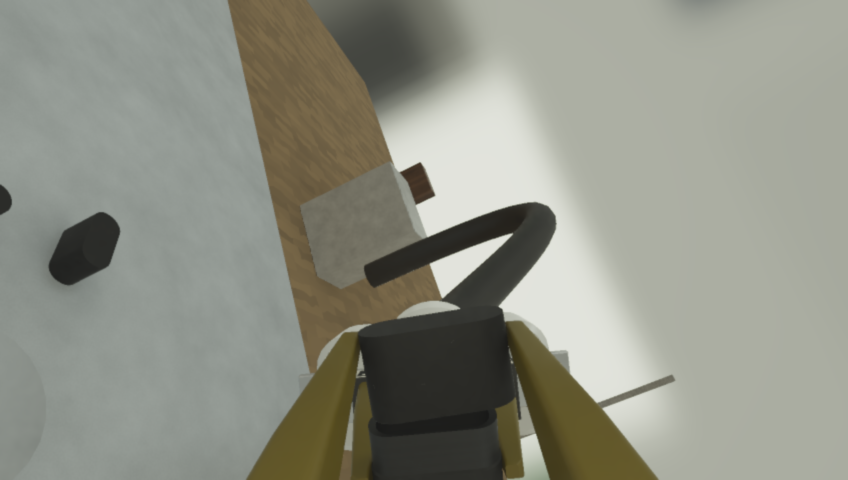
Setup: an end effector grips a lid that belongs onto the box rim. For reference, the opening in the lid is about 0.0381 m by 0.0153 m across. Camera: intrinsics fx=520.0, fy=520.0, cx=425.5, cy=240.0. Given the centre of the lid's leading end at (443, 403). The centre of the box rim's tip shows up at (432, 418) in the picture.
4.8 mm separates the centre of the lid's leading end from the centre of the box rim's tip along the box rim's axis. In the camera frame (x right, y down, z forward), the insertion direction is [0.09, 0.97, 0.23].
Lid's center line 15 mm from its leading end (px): (435, 352)
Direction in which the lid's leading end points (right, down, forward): [0.16, 0.98, 0.08]
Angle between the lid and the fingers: 103°
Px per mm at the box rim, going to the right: 3.5
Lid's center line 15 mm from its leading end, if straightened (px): (439, 355)
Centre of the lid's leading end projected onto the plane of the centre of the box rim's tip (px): (445, 418)
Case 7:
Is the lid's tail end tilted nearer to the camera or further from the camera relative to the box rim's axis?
Further
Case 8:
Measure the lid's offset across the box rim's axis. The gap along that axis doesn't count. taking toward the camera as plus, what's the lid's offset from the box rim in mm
+1.0 mm
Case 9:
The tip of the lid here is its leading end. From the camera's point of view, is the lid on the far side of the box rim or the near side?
The near side
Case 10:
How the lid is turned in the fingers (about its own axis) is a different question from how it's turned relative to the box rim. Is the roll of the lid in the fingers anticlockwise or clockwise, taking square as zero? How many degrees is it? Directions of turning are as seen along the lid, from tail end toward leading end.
0°
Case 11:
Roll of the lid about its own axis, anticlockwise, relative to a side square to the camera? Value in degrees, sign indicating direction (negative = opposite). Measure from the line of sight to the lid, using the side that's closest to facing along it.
-2
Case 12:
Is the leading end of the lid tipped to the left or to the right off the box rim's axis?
Right
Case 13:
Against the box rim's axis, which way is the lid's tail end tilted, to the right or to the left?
Left
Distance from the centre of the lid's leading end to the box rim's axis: 3.8 mm
